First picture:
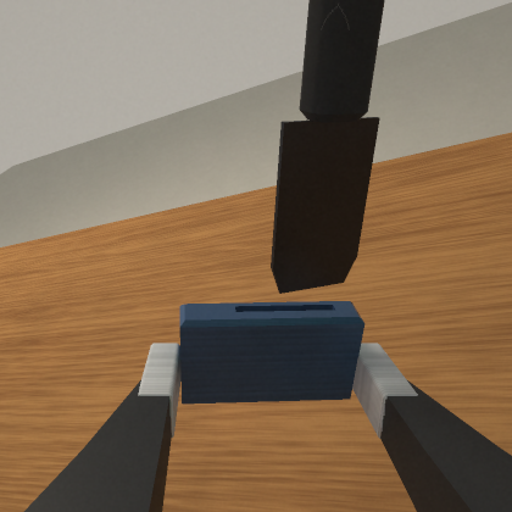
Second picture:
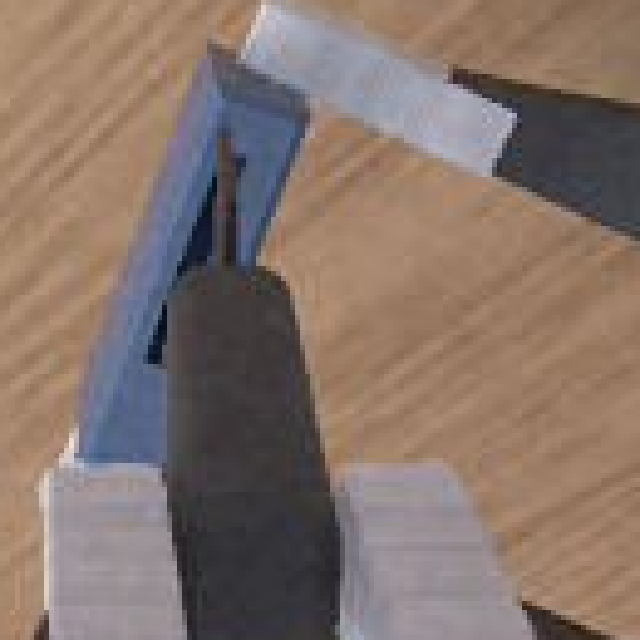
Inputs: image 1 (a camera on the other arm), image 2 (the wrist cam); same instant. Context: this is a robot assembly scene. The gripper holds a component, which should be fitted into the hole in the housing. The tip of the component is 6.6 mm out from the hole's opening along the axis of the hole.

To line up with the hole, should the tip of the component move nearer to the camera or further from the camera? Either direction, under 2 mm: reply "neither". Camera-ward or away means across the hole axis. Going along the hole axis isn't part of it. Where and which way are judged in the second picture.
further

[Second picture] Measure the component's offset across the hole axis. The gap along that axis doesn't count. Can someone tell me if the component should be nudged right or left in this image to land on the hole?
It should be nudged left.

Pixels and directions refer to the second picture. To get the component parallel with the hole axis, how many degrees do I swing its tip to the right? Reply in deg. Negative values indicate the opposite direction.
-1

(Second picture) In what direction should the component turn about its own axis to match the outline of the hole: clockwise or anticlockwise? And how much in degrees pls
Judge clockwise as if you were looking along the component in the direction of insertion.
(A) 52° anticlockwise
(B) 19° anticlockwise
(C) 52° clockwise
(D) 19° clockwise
D

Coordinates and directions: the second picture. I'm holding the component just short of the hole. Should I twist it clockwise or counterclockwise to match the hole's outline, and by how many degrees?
Clockwise, 19 degrees.

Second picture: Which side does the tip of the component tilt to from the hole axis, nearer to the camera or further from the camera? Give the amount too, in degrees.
1° further

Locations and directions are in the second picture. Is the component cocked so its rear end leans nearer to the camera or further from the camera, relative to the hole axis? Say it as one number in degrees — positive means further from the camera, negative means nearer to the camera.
-1
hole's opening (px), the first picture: (285, 308)
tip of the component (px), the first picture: (312, 287)
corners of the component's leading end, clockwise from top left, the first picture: (279, 292), (341, 282), (343, 282), (280, 293)
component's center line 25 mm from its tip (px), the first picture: (322, 200)
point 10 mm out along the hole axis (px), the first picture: (288, 277)
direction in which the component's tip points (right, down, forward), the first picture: [-0.01, 0.85, 0.53]
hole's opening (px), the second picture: (194, 261)
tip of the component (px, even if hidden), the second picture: (218, 222)
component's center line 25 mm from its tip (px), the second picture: (223, 278)
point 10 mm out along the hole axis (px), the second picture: (198, 284)
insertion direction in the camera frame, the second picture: [0.03, -0.41, 0.91]
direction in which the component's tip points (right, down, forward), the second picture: [0.06, -0.40, 0.92]
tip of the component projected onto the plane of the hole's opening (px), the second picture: (215, 209)
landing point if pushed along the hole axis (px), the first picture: (309, 307)

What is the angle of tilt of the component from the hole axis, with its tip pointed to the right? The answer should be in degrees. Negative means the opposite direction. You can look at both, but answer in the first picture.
0
